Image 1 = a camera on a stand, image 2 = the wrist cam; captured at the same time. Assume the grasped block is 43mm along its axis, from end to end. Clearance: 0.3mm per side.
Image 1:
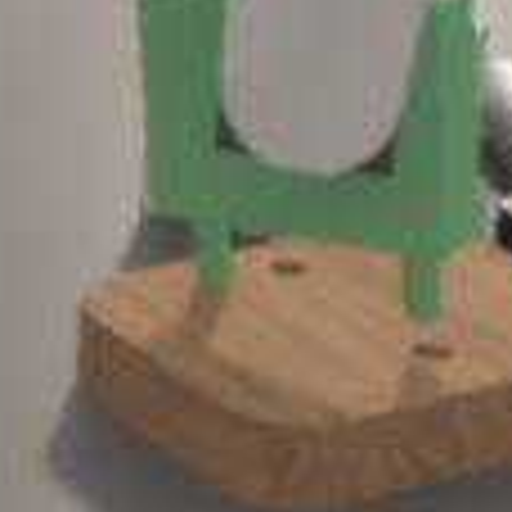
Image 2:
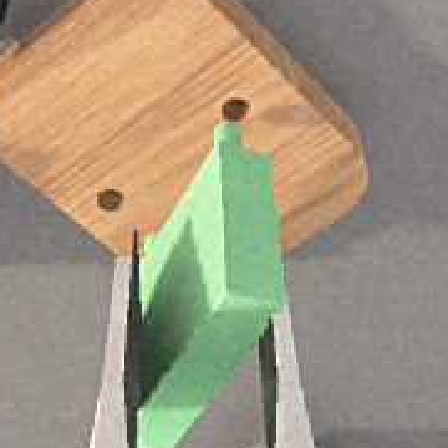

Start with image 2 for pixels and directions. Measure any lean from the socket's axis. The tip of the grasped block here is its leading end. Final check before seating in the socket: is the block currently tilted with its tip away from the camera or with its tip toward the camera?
It is tilted with its tip 7° toward the camera.
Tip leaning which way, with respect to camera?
Toward the camera.
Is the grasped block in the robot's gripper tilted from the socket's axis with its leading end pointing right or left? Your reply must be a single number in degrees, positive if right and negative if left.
-1
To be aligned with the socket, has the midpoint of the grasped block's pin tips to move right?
No
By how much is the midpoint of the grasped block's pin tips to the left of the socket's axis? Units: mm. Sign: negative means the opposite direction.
-4
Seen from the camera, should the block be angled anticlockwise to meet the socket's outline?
No
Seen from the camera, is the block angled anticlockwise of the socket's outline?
Yes
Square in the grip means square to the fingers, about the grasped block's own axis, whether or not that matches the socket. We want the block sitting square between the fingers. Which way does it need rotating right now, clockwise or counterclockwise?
It needs rotating counterclockwise, by 25°.
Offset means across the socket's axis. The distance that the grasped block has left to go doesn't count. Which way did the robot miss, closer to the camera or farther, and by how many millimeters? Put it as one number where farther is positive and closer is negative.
+5 mm
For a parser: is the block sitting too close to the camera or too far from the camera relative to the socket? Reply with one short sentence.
It is too far from the camera.
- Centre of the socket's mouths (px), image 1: [357, 308]
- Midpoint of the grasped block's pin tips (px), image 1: [315, 300]
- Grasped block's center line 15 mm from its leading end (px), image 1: [310, 192]
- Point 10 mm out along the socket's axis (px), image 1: [363, 237]
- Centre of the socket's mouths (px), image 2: [171, 156]
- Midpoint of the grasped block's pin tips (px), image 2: [191, 186]
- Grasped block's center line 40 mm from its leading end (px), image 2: [194, 364]
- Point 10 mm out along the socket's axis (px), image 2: [171, 190]
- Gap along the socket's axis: 2 mm
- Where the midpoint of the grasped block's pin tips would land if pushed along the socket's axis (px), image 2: [191, 179]
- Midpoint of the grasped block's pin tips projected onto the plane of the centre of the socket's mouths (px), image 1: [314, 314]
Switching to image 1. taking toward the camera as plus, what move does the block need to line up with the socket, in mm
-3 mm
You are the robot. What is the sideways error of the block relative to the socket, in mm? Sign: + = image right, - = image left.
-6 mm
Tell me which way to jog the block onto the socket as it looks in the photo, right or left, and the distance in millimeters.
Right, 6 millimeters
